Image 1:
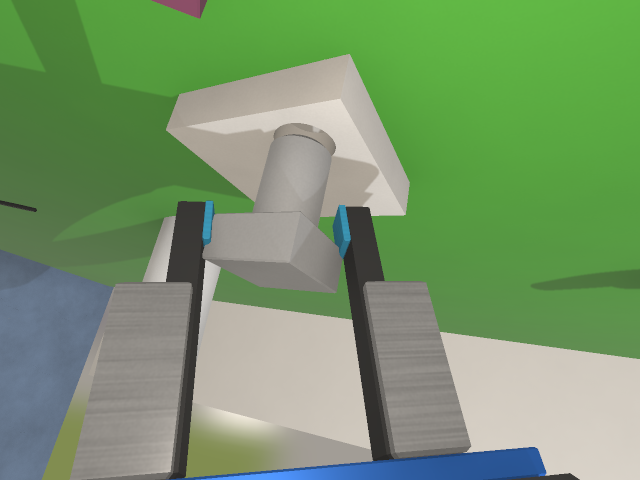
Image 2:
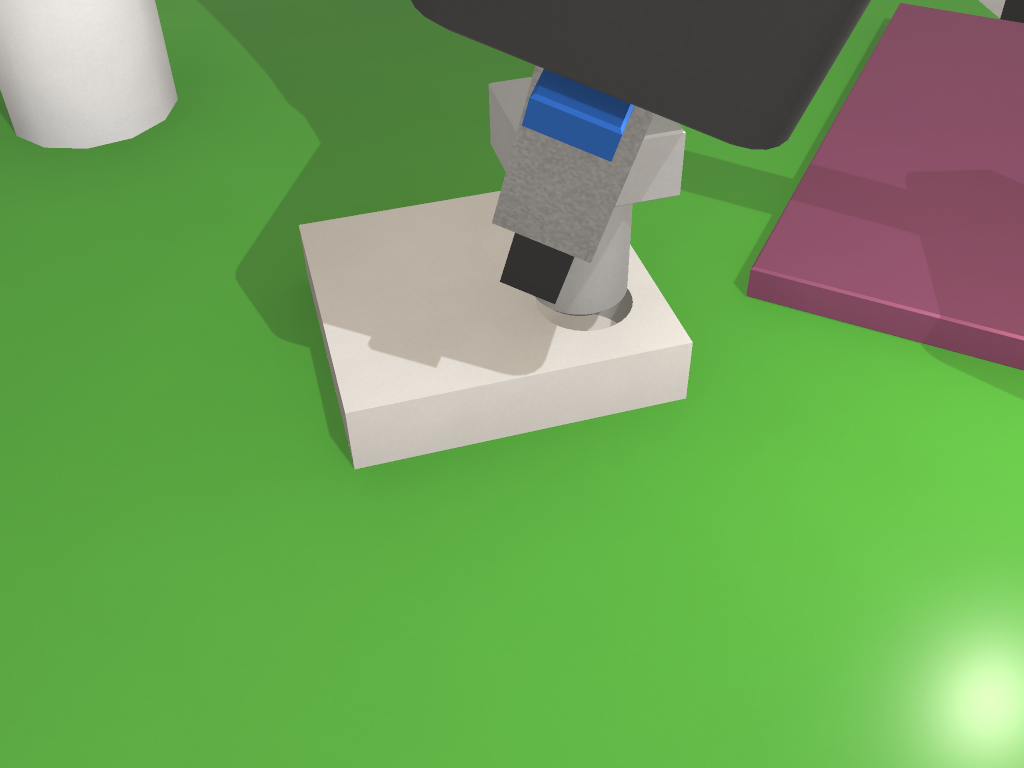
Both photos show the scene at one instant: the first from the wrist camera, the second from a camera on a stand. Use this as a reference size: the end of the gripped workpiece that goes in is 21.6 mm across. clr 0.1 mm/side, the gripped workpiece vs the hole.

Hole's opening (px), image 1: (304, 143)
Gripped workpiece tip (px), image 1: (302, 149)
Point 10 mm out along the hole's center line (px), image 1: (298, 168)
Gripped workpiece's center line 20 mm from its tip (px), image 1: (289, 201)
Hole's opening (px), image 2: (584, 300)
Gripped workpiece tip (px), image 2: (578, 291)
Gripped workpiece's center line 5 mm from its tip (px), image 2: (579, 273)
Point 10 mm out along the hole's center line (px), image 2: (585, 264)
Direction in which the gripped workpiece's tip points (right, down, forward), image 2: [0.02, 0.74, 0.67]
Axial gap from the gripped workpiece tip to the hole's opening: 1.8 mm
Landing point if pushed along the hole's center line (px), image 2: (578, 298)
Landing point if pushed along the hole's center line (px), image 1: (303, 145)
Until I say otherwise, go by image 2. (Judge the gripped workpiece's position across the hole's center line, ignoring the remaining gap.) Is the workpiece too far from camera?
Yes
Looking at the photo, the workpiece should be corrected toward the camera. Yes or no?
Yes
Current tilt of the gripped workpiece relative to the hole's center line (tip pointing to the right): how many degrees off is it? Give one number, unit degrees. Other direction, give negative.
0
